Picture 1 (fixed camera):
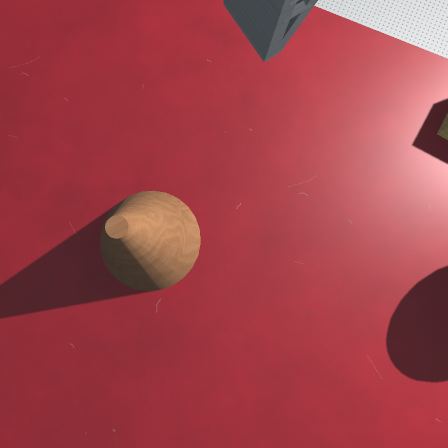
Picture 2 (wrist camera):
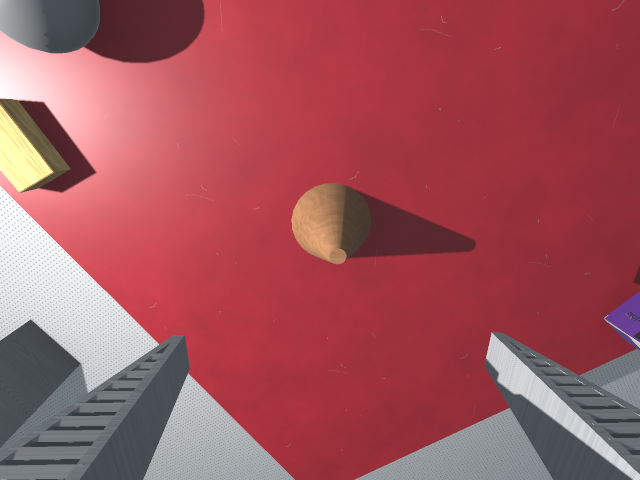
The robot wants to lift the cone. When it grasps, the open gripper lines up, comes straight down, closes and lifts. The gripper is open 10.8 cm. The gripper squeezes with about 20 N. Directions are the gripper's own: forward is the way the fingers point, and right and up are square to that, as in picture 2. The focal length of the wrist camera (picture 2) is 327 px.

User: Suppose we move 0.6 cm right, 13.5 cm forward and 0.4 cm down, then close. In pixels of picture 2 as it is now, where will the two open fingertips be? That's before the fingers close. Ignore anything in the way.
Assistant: (260, 236) and (404, 237)

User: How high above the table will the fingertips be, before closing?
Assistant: 5.8 cm

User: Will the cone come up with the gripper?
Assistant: Yes.

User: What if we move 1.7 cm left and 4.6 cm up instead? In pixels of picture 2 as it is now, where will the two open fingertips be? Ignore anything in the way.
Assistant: (112, 228) and (461, 228)

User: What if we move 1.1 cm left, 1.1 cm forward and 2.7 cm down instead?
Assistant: (178, 388) and (437, 385)
